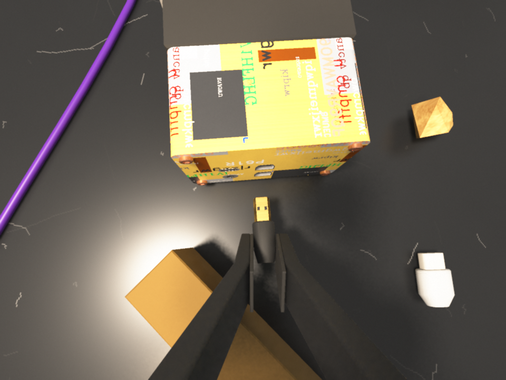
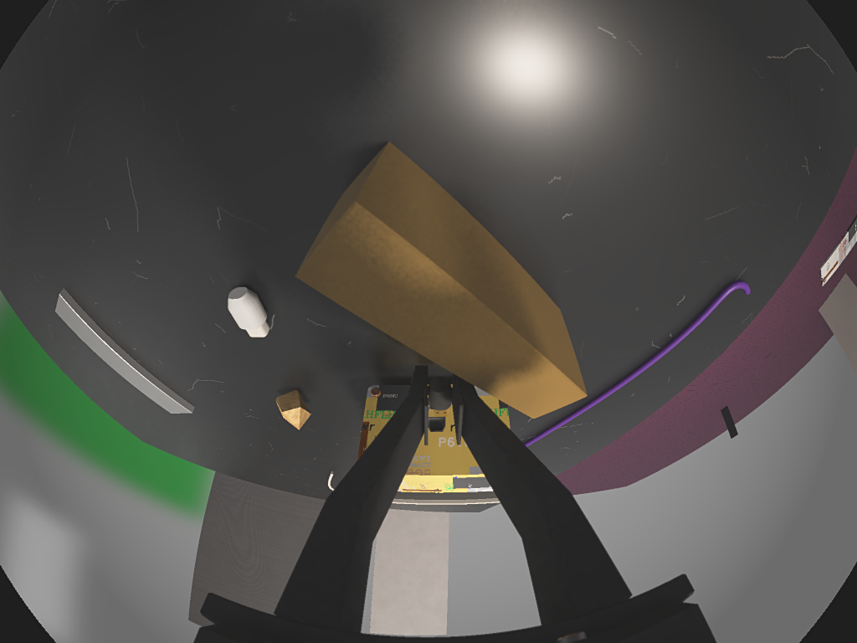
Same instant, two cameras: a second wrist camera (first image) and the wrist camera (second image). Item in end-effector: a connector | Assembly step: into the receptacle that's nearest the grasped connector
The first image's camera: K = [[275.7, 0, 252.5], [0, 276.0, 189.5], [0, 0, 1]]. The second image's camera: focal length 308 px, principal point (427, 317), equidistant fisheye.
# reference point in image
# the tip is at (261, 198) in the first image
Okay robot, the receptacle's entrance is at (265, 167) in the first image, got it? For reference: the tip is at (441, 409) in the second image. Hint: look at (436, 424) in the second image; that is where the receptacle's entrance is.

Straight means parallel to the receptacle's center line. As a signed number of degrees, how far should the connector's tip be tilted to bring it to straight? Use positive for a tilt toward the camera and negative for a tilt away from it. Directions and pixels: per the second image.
+6°
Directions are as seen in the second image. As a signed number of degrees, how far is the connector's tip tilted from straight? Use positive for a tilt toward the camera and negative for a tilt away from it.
-6°
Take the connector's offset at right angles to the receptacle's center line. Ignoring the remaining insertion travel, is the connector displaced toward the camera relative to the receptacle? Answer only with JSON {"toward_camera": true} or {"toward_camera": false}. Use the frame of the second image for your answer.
{"toward_camera": false}
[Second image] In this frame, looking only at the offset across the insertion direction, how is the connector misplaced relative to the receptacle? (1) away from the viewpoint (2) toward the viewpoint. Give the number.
1
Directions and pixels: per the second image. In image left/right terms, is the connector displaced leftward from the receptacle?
No
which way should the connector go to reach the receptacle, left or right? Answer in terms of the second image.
left
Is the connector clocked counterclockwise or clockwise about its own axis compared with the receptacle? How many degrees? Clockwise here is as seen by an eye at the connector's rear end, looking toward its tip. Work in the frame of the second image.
2° counterclockwise
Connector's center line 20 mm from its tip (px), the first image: (264, 239)
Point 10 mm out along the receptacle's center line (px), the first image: (266, 186)
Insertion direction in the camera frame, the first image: [-0.09, -0.98, 0.18]
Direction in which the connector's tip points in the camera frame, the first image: [-0.07, -0.96, 0.28]
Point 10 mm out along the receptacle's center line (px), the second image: (435, 416)
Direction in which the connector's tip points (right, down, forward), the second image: [0.07, 0.61, 0.79]
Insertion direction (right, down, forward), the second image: [0.09, 0.69, 0.72]
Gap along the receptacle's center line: 16 mm
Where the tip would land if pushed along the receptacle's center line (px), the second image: (442, 421)
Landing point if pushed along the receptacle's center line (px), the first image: (258, 168)
